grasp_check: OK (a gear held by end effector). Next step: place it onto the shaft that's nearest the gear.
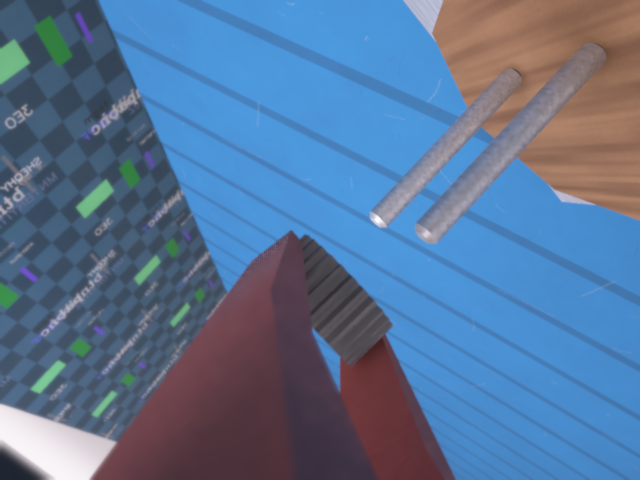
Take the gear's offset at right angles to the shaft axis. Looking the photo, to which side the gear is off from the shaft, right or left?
Left

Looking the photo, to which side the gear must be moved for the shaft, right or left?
Right

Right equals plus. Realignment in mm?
5.5 mm

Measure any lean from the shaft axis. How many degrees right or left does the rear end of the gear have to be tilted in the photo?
3° right.

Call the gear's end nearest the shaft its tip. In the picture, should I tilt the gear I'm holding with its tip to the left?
Yes

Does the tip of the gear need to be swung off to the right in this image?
No.

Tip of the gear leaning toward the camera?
No

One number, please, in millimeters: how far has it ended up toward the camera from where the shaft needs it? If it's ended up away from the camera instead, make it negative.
+5.7 mm

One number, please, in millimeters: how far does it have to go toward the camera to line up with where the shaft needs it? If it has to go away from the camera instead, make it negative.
-5.7 mm

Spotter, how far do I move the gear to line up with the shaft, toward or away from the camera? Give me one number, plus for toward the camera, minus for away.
-5.7 mm
